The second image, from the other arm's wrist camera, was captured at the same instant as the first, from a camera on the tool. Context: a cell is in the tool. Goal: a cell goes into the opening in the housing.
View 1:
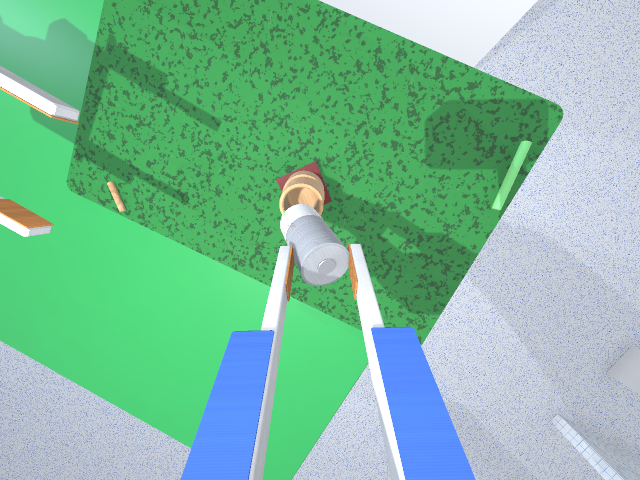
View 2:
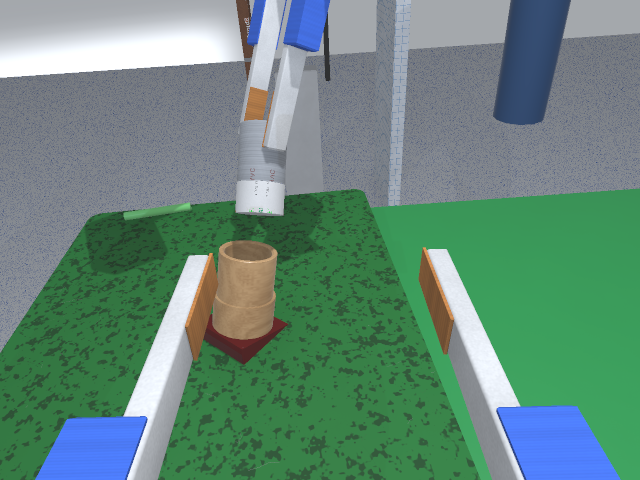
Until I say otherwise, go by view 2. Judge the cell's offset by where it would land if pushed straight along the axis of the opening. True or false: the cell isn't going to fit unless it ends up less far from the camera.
True
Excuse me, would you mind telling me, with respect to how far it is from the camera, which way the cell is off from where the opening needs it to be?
Too far from the camera
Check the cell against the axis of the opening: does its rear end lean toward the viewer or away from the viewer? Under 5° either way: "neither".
away
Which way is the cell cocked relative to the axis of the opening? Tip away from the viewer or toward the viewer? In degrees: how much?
toward, 20°
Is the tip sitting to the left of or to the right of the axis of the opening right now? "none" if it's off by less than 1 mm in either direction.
right
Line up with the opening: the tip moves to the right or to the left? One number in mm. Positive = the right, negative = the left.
-5.5
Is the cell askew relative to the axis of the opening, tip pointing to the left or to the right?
right
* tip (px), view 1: [299, 222]
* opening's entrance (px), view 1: [301, 205]
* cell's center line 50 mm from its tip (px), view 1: [320, 256]
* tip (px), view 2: [259, 214]
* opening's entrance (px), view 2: [248, 250]
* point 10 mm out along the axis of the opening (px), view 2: [249, 237]
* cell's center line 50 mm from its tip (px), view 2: [263, 141]
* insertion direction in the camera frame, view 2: [-0.13, 0.93, 0.35]
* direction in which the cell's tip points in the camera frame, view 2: [-0.05, 1.00, 0.01]
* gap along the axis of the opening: 26.6 mm
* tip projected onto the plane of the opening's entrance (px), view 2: [256, 249]
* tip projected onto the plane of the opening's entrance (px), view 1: [301, 212]
